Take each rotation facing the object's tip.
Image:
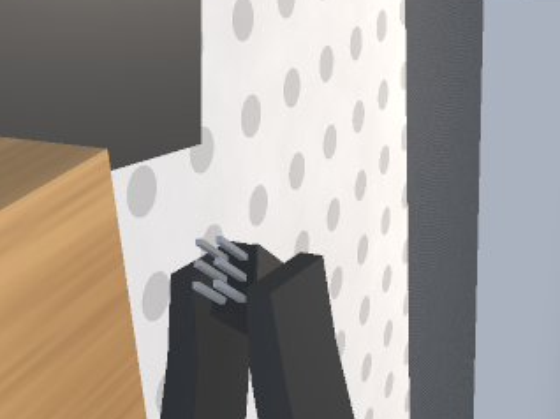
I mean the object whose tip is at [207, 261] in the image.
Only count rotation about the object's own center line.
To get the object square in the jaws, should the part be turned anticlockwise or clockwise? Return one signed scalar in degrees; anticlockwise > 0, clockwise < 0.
-14.4
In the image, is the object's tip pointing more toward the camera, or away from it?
Toward
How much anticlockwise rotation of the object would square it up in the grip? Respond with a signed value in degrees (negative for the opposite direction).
-14.4
